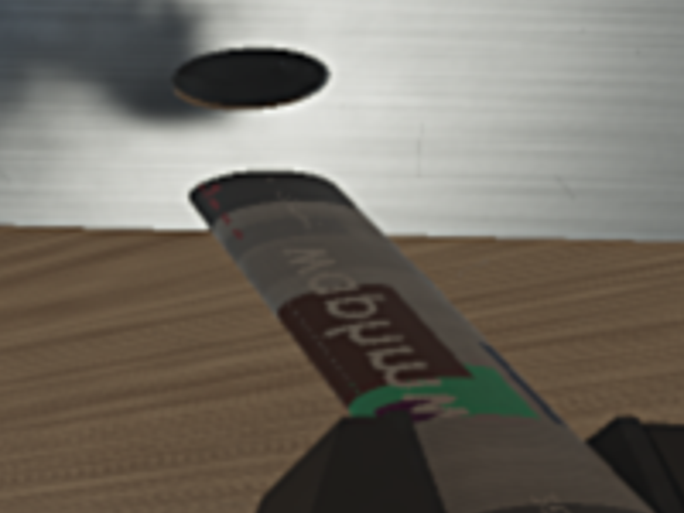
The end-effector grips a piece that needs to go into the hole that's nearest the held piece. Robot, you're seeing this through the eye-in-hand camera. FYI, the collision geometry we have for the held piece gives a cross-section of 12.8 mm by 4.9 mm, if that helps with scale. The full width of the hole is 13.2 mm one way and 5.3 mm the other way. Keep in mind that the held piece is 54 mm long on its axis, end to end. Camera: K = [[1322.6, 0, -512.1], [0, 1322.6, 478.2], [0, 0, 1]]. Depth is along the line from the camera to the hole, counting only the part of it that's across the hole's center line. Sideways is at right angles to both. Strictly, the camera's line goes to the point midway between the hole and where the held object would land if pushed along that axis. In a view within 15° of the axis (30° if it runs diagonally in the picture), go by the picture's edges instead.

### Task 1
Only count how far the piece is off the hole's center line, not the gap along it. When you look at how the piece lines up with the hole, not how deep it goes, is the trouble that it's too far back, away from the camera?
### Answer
Yes

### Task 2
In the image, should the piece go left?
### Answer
No

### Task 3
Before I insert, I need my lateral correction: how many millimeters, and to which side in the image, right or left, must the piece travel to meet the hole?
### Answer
5.3 mm, right

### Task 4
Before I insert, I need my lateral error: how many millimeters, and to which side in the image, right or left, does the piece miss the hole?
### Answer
5.3 mm, left
